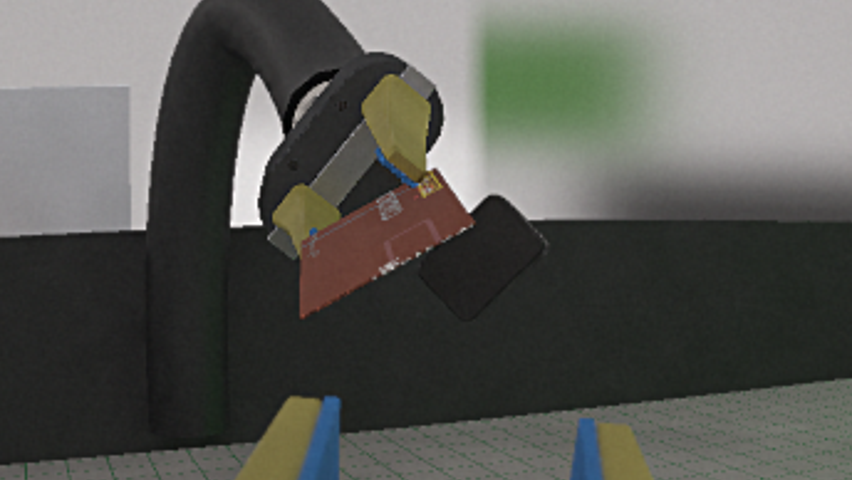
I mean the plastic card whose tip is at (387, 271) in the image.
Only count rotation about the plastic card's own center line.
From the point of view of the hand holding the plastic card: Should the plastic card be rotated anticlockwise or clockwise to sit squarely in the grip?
Clockwise
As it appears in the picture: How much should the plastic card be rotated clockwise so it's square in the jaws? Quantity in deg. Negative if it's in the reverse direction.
-22
